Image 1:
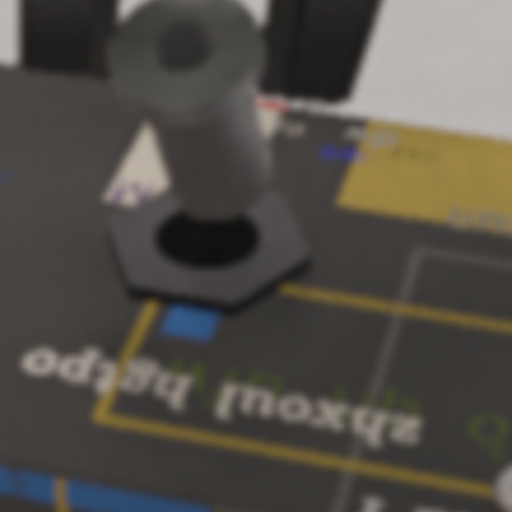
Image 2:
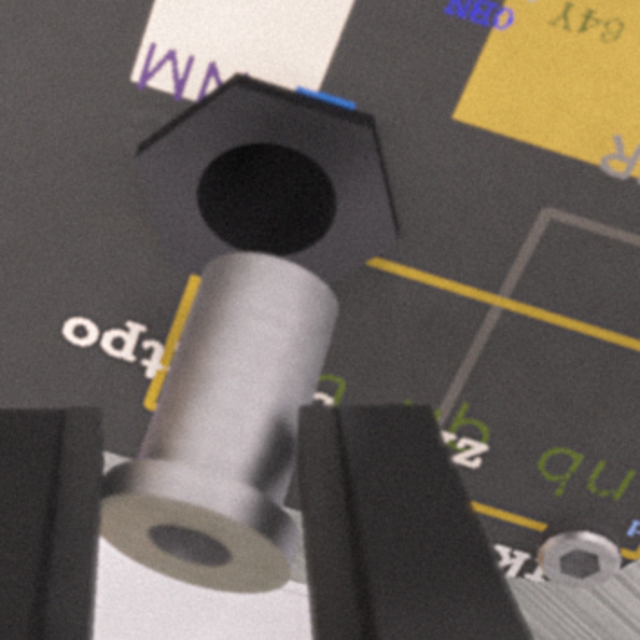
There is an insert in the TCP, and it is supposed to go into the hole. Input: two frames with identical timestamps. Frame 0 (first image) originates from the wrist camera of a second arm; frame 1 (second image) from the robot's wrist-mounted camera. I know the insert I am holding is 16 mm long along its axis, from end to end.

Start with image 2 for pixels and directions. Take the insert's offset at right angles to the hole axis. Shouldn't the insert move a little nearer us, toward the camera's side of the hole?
Yes

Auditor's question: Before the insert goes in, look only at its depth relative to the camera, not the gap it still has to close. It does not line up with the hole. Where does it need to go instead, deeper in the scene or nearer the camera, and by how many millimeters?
Nearer the camera, 1.3 mm

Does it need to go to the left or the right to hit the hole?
left

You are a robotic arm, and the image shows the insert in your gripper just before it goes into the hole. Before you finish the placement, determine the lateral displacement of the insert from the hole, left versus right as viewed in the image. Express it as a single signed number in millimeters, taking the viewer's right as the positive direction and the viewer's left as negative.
+1.2 mm

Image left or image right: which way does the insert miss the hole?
Image right

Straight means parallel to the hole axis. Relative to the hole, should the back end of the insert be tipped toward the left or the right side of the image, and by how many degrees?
Toward the right side, 7 degrees

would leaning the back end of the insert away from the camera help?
no

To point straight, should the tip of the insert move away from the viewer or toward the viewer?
away

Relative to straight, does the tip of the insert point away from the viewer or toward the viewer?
toward
